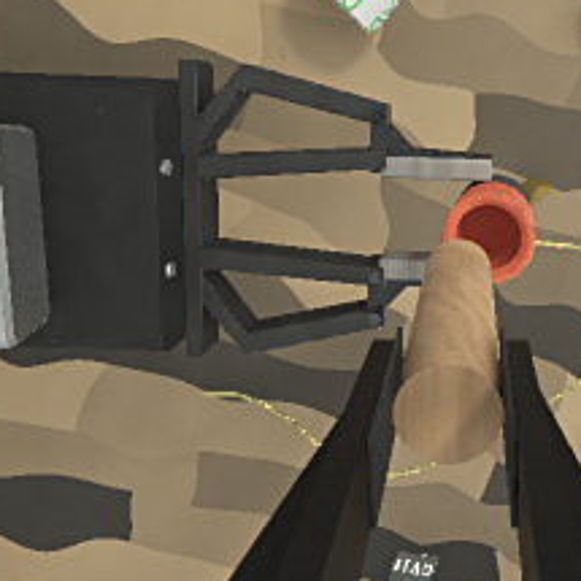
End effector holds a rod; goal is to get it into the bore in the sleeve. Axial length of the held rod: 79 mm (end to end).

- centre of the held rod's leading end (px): (458, 270)
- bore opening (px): (487, 238)
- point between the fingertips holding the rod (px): (451, 360)
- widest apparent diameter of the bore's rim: 68 px
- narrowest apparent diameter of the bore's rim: 66 px
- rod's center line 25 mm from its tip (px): (456, 302)
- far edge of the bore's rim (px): (477, 269)
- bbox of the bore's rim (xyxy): [454, 205, 521, 271]
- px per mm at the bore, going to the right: 3.2
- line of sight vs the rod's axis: 19.5°
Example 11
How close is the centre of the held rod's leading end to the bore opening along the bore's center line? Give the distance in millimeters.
Can't tell exactly when looking along the axis: about 0 to 7 mm. A side view would help.
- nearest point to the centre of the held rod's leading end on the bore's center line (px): (487, 240)
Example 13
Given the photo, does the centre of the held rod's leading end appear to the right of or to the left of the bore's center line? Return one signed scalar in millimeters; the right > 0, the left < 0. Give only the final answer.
-5.6
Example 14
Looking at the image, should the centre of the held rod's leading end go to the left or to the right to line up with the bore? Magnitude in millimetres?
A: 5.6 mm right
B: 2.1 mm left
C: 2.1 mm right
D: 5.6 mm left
A
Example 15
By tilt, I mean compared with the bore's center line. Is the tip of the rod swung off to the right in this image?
No.
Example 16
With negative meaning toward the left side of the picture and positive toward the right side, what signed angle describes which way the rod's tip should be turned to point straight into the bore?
+5.7°
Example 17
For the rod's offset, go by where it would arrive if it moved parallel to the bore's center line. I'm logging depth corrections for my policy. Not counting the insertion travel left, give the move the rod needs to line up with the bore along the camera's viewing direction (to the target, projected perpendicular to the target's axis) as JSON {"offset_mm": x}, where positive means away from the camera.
{"offset_mm": -12.2}
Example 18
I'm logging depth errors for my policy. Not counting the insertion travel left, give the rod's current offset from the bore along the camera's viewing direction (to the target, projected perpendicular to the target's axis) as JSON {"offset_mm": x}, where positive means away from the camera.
{"offset_mm": 12.2}
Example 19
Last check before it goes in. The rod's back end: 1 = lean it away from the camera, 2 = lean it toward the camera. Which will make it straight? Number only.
2
